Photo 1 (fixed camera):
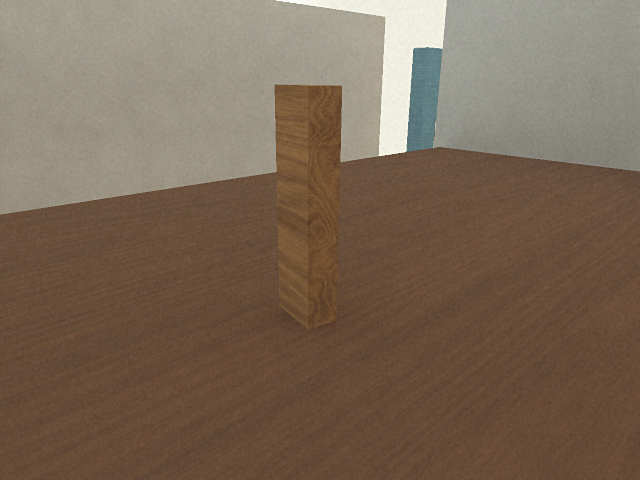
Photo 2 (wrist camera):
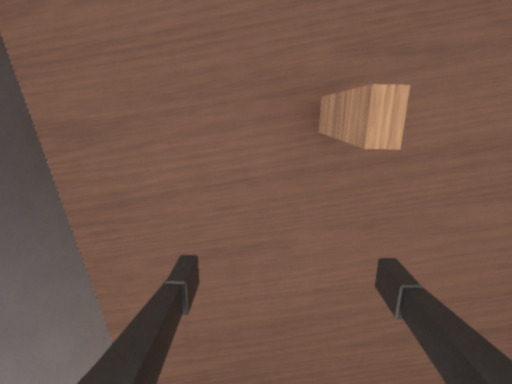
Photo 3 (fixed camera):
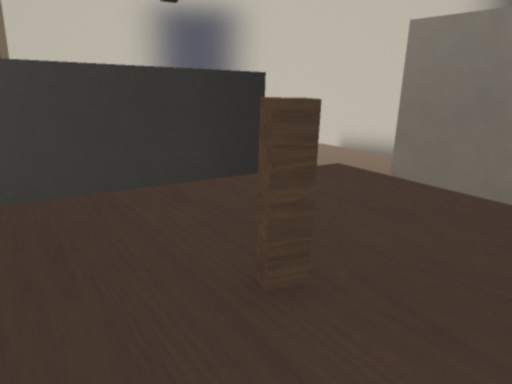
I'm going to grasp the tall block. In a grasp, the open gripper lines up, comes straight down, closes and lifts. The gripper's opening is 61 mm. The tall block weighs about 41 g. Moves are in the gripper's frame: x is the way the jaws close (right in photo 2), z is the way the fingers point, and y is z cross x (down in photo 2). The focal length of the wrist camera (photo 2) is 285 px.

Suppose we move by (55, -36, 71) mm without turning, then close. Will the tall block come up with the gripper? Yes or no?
Yes
